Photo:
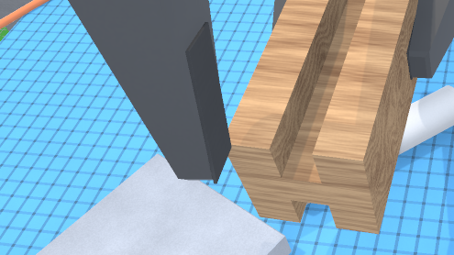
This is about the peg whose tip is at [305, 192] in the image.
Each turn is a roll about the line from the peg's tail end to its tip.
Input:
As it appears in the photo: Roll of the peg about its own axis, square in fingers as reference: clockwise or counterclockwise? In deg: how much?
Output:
2° clockwise

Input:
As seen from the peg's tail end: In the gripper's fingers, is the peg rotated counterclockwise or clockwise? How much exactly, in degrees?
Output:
2° counterclockwise
